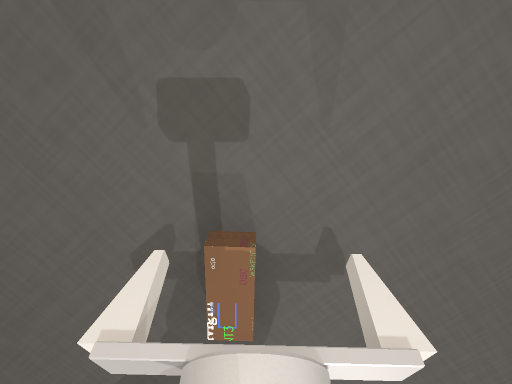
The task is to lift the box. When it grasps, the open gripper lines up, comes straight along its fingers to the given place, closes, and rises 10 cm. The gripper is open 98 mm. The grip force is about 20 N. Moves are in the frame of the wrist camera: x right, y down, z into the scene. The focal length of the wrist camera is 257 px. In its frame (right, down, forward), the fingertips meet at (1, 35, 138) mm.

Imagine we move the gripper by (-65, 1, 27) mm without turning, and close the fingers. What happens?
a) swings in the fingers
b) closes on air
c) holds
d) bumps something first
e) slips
d

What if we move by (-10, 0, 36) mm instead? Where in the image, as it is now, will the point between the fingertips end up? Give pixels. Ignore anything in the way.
(242, 244)

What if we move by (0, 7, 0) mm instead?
(257, 270)

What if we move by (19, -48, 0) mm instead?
(293, 169)

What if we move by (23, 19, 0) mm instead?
(300, 293)

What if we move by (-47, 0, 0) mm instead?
(171, 257)

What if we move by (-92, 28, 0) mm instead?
(86, 310)
